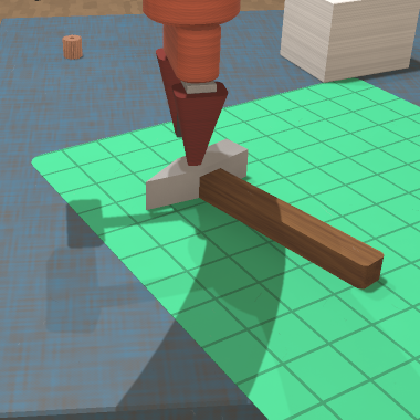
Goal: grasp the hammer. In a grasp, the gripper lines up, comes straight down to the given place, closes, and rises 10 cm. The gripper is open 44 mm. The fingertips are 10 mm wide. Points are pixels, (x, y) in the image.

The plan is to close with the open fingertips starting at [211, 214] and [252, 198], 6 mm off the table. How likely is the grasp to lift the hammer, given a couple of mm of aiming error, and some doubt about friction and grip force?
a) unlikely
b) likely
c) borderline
c
